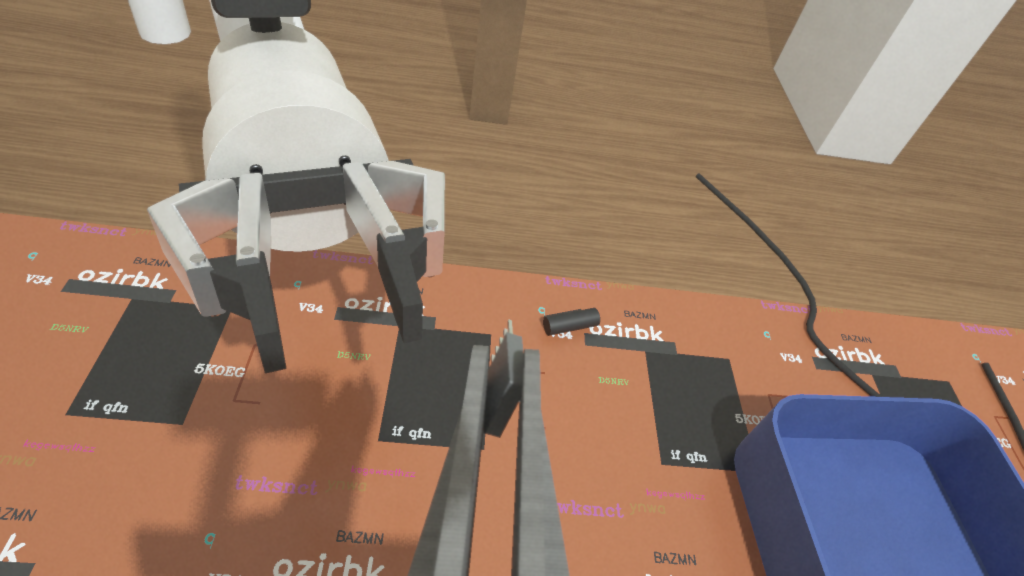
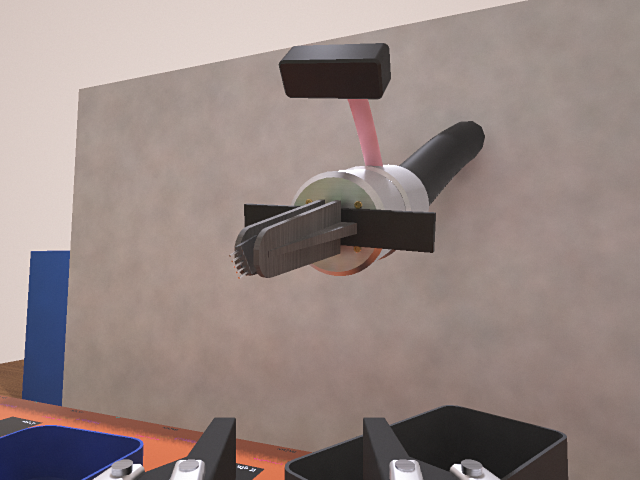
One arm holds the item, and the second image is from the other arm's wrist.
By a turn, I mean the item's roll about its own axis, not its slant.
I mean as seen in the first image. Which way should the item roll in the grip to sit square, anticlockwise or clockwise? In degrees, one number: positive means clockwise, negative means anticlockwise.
-19
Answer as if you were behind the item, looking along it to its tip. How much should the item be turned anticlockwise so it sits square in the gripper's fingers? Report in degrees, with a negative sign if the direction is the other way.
19
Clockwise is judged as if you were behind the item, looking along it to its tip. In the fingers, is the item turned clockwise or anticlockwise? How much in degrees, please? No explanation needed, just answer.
clockwise, 19°
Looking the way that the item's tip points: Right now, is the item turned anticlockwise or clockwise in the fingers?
clockwise
